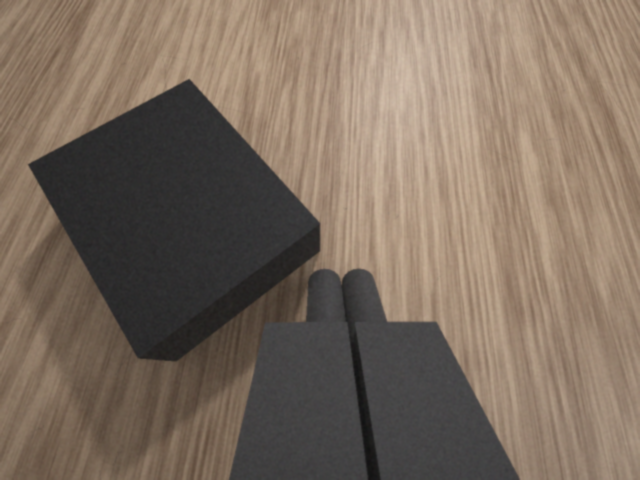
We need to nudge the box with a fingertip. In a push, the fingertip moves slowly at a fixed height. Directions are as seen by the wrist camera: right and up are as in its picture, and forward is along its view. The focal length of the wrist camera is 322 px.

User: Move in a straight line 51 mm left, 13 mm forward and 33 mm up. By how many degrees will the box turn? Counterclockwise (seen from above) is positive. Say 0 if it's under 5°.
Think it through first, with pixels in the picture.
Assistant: The push goes from (341, 288) to (225, 212).
In the picture, it goes mostly left.
The center of mass is at (183, 210). Projected to the push's height, it's at (187, 215).
The push's line passes above the center of mass.
Pushing left, above the center of mass, turns it counterclockwise.
Answer: 10

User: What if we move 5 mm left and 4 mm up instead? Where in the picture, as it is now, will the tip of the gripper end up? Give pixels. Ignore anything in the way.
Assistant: (329, 279)
